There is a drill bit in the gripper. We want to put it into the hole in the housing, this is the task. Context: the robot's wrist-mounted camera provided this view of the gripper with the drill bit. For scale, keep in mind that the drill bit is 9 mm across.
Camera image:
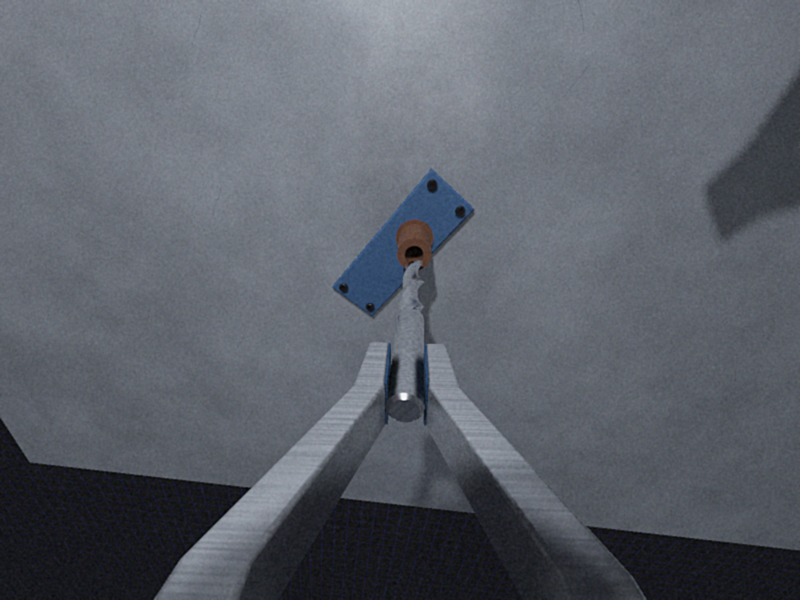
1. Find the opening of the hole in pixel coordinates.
[414, 254]
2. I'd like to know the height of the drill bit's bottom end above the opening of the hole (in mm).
3
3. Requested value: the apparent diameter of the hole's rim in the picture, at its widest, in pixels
19
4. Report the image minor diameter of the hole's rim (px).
18
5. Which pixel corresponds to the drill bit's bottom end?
[414, 264]
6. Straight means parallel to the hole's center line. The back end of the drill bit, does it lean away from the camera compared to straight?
No
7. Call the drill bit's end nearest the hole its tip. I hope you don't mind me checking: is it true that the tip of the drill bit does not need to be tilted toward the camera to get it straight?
No
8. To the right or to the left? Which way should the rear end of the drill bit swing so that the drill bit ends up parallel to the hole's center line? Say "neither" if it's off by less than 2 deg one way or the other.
neither
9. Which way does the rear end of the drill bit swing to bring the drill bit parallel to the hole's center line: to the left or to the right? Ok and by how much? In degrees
1 deg right
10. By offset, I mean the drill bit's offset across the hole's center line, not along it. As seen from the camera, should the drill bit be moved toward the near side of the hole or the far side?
near
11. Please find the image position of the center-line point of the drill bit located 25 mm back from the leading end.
[412, 286]
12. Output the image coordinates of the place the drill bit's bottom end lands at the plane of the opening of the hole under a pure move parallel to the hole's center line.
[414, 262]
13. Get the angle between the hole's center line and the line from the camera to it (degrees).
21
